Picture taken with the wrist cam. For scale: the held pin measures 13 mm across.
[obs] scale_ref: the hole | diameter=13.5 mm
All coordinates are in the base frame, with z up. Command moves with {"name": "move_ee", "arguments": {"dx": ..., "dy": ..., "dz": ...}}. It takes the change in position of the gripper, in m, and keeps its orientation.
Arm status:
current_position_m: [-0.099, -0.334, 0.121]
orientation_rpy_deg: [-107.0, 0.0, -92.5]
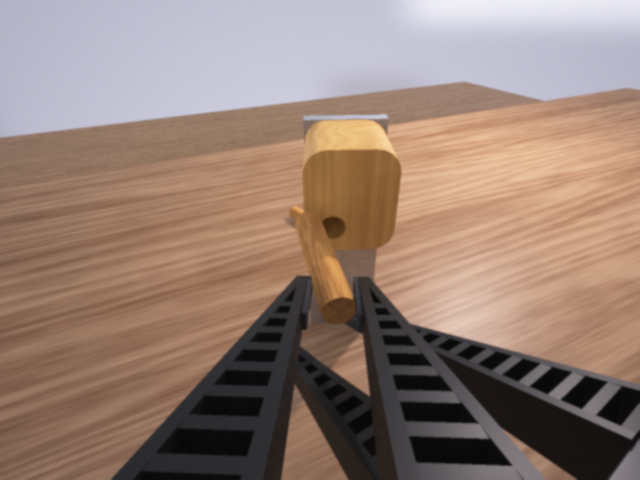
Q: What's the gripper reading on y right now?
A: -0.334 m

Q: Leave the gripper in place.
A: {"name": "move_ee", "arguments": {"dx": 0.000, "dy": 0.000, "dz": 0.000}}
